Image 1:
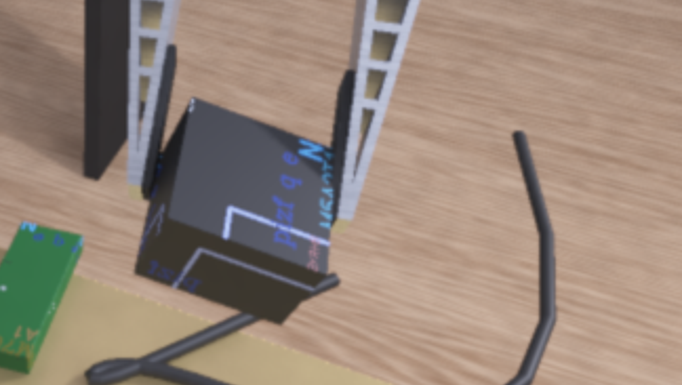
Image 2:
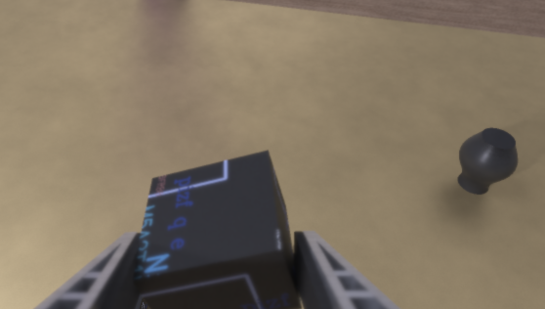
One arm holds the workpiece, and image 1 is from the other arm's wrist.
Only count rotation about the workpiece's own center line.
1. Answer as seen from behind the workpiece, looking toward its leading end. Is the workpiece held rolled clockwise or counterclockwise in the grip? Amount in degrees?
16 degrees counterclockwise

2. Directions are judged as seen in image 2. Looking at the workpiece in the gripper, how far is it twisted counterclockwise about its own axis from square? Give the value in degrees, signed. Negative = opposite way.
16

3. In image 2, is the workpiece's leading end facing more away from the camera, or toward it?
Away

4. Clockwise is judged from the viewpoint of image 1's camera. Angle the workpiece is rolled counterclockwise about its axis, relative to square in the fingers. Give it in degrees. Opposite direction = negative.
-16

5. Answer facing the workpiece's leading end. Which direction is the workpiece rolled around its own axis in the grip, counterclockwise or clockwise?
Clockwise
